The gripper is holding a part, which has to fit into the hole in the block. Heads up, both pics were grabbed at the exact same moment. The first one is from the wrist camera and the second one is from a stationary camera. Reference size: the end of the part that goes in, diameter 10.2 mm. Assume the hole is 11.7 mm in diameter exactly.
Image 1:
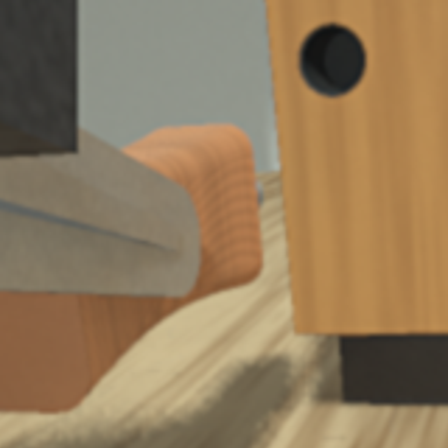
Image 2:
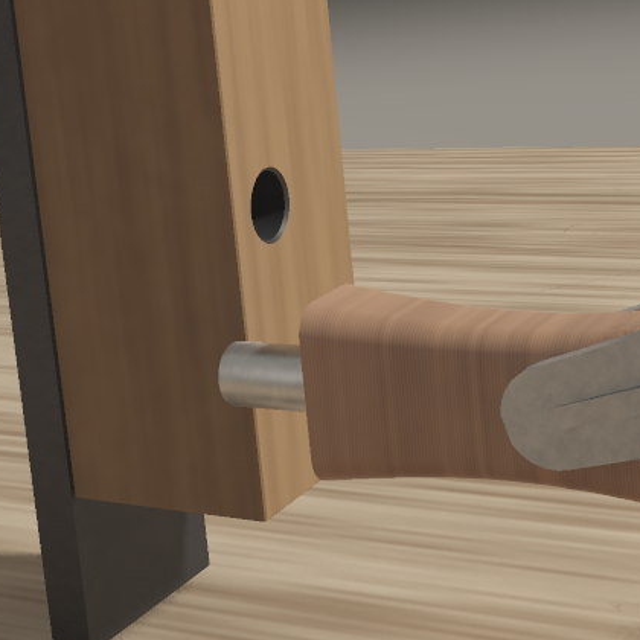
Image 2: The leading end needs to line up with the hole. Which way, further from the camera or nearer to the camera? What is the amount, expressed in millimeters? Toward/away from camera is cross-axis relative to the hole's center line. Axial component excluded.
12.4 mm further
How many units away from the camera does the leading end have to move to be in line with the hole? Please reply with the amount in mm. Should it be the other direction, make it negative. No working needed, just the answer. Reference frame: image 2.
12.4
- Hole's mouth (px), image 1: [332, 60]
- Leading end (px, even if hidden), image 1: [238, 194]
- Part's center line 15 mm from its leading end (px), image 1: [210, 205]
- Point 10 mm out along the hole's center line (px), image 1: [318, 60]
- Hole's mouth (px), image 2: [270, 205]
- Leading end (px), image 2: [234, 373]
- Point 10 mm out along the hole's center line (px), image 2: [323, 206]
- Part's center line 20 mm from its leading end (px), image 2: [347, 381]
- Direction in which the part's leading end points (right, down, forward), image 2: [-0.84, 0.01, 0.54]
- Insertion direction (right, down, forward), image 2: [-0.84, 0.01, 0.54]
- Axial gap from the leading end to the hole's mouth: 2.0 mm
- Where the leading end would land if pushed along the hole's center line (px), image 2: [224, 372]
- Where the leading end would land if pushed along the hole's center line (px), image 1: [241, 192]
